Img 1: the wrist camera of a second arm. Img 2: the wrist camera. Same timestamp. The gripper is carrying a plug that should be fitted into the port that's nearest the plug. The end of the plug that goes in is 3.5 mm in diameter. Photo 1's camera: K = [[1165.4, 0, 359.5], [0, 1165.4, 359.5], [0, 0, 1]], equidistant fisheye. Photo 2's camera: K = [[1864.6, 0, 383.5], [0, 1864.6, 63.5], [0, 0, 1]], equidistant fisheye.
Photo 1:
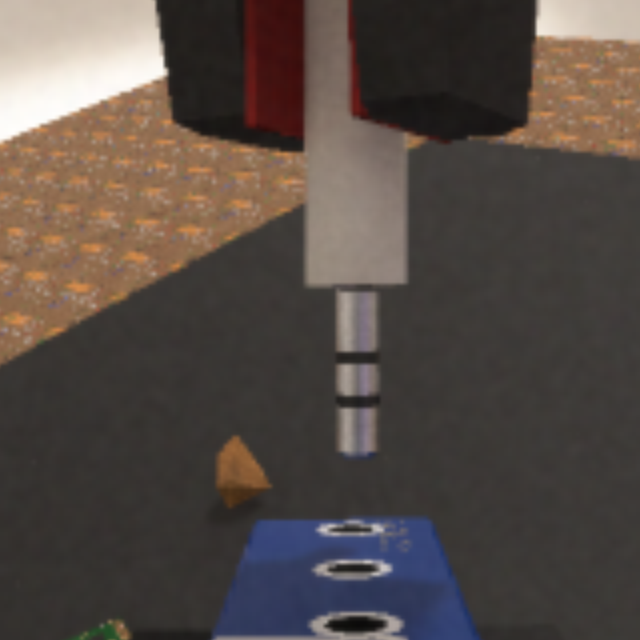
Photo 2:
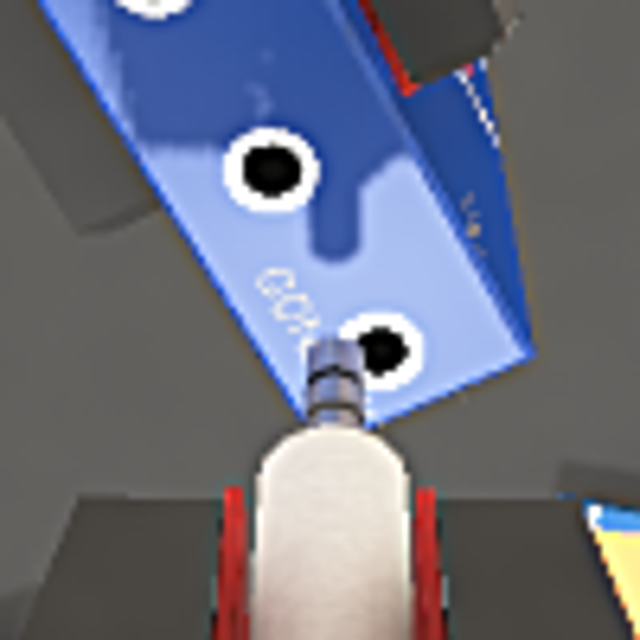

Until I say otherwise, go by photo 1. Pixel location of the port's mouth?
(351, 529)
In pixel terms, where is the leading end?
(358, 456)
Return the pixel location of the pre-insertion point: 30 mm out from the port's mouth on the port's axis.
(346, 181)
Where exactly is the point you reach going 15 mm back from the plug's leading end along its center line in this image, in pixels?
(356, 272)
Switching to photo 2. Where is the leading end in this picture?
(335, 354)
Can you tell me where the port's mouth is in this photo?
(379, 351)
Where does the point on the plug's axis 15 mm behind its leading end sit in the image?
(333, 497)
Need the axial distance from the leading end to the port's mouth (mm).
7.1 mm
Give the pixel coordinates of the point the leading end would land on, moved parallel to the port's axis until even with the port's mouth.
(335, 296)
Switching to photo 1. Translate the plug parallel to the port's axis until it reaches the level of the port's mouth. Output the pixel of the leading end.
(359, 541)
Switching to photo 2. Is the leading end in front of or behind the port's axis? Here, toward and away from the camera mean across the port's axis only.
in front
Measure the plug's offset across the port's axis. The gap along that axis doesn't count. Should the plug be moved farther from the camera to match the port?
Yes
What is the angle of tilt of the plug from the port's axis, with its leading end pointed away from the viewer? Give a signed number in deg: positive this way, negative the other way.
+0.1
